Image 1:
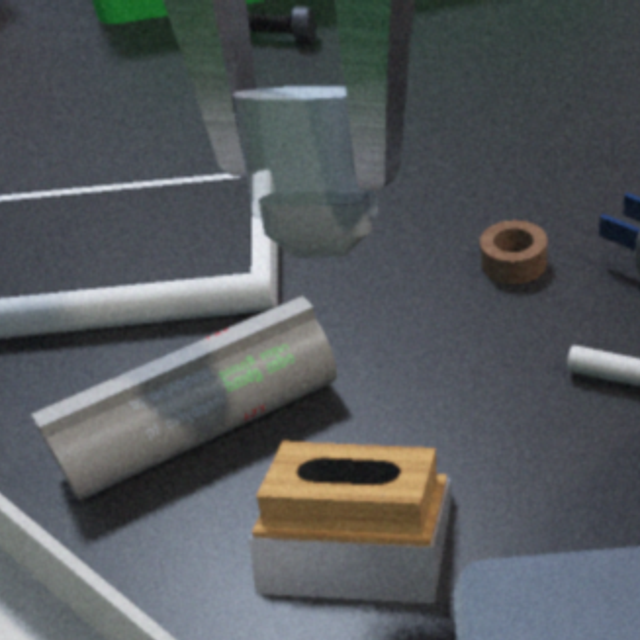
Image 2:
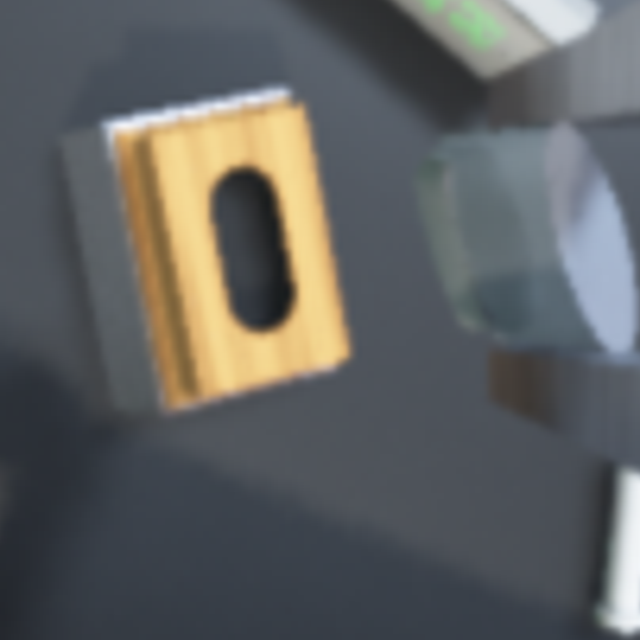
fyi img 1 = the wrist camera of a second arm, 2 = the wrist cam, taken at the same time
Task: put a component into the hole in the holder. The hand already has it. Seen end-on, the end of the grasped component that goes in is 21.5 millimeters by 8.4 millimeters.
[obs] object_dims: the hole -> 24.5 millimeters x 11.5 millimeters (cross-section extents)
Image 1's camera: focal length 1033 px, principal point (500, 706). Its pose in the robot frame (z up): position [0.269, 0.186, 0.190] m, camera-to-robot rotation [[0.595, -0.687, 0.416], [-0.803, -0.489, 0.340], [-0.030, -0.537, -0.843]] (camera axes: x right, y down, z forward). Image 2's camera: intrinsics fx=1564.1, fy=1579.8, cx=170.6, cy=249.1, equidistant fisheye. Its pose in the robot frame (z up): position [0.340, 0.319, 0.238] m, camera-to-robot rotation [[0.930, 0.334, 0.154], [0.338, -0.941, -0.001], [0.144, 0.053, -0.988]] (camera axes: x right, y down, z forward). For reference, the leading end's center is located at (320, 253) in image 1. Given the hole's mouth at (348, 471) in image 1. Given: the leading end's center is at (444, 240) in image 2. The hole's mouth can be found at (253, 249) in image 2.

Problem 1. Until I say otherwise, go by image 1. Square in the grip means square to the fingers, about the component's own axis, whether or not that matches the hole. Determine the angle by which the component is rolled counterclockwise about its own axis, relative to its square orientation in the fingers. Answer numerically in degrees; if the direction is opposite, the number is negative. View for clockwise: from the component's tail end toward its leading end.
21

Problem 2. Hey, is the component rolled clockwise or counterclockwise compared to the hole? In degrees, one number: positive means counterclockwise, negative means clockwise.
9

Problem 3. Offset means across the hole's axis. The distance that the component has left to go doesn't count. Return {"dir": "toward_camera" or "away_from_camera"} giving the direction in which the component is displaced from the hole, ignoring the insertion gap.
{"dir": "away_from_camera"}

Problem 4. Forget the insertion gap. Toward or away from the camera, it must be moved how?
Toward the camera
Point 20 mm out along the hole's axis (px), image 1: (338, 390)
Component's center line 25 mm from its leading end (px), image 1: (303, 114)
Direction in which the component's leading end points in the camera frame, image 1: [0.01, 0.72, 0.69]
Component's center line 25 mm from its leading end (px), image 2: (571, 239)
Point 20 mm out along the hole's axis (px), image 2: (317, 250)
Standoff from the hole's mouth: 48 mm
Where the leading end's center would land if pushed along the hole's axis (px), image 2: (267, 240)
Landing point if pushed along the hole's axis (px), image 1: (347, 465)

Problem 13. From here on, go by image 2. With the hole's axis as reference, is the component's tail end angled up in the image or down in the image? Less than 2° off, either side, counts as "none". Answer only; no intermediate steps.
none
